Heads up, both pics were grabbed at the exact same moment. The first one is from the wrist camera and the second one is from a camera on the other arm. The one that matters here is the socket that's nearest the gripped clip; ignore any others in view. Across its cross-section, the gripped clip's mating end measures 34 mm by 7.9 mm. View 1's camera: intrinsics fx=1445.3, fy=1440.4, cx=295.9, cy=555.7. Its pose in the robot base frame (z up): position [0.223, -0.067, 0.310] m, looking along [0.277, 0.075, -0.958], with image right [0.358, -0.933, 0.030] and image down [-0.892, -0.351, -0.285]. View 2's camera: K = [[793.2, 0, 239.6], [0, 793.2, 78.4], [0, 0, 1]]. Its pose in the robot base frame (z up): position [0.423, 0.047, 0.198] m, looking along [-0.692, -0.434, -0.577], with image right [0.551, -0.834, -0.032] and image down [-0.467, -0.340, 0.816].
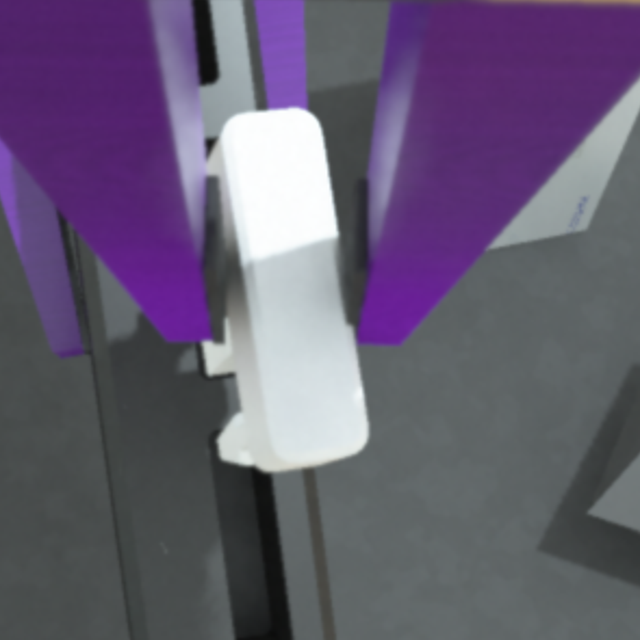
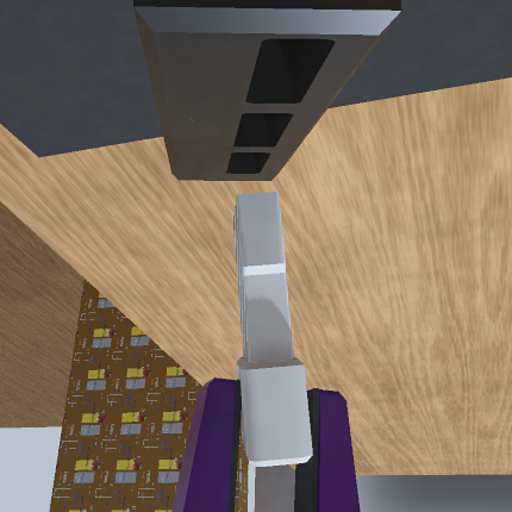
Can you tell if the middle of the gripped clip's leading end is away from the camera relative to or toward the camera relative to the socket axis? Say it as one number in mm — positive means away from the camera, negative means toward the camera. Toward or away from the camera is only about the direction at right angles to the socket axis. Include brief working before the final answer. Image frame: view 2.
Leading end at (253, 205), socket at (260, 132)
Gap along the axis ≈ 12.6 mm
Pushed straight in, it lands at (253, 144)
Its miss has a component of 12.2 px away from the camera
Scale that way ≈ 0.88 px/mm
Offset = 12.2 / 0.88 = 13.9 mm
Answer: 13.9

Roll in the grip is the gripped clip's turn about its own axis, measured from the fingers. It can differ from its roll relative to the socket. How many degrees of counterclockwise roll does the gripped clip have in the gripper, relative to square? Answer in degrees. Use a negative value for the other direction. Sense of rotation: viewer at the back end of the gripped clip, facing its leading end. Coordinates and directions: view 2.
10

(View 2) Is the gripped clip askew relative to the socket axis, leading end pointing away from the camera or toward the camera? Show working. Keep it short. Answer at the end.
If it were straight, the gripped clip would be seen about 85° from end-on
It's seen about 82° from end-on
Its back end leans 85 - 82 = 3° toward the camera, so its leading end points away from the camera
Answer: away

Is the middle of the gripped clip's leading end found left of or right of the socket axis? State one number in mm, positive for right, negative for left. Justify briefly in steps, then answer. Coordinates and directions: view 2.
Leading end at (253, 205), socket at (260, 132)
Gap along the axis ≈ 12.6 mm
Pushed straight in, it lands at (253, 144)
Its miss has a component of 7.3 px left
Scale that way ≈ 5.04 px/mm
Offset = 7.3 / 5.04 = 1.4 mm
Answer: -1.4

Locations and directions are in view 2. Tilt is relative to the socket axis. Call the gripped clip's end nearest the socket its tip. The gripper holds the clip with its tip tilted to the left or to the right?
The tip is tilted to the left.

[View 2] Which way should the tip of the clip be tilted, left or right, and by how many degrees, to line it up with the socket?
Right, 4 degrees

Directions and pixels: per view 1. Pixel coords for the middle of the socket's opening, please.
(213, 259)

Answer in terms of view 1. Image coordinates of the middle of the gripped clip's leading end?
(231, 347)

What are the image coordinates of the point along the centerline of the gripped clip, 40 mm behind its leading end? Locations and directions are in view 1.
(288, 293)

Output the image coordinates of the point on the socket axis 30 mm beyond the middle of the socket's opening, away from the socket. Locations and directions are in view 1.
(233, 225)

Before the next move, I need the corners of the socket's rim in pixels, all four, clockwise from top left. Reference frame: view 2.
(242, 112), (294, 113), (274, 147), (233, 147)

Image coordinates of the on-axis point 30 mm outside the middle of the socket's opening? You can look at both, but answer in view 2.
(261, 295)

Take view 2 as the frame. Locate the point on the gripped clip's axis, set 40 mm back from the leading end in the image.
(271, 418)

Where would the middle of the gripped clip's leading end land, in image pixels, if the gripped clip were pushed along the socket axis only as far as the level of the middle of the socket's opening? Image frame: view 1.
(223, 354)

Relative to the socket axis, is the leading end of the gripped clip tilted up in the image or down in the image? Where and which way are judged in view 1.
down

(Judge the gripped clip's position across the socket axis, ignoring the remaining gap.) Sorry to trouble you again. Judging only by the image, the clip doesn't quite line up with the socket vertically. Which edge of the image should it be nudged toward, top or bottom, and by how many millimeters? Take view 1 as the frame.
Top, 13.9 mm

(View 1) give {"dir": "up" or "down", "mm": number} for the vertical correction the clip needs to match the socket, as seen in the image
{"dir": "up", "mm": 13.9}
